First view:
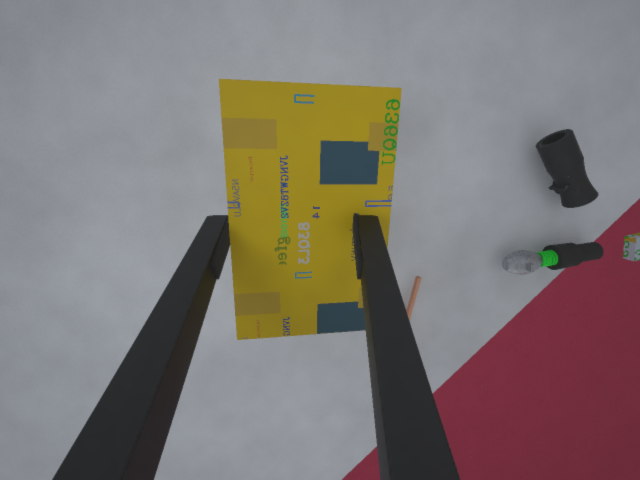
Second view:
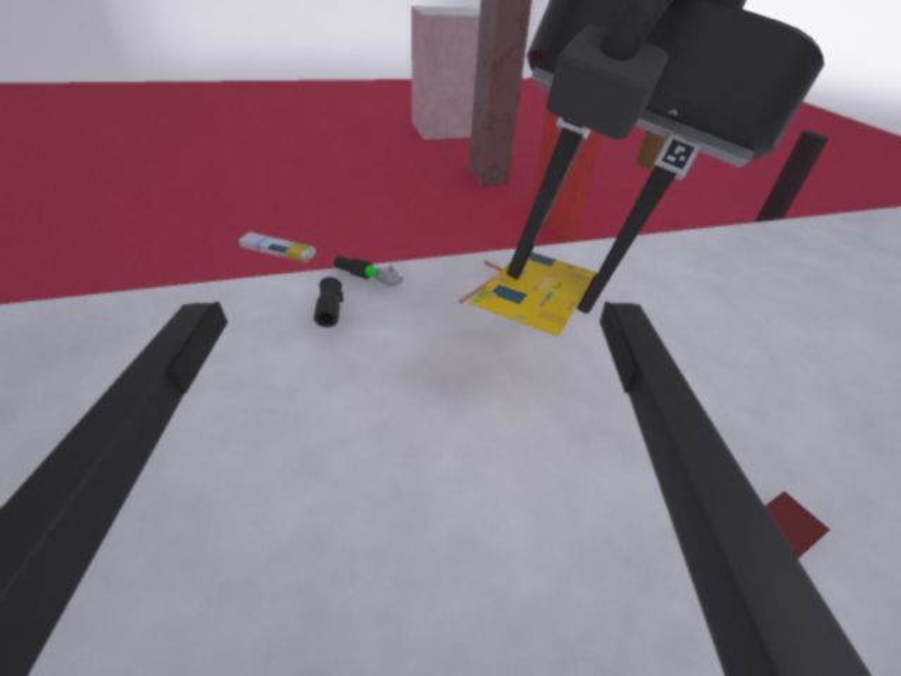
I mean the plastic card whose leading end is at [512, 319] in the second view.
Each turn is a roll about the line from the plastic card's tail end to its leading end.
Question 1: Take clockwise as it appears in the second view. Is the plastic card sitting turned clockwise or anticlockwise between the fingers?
Anticlockwise

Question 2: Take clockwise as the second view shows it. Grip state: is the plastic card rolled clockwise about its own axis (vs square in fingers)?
No

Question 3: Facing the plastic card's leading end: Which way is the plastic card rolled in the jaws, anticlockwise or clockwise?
Anticlockwise

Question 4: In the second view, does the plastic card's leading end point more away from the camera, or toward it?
Toward
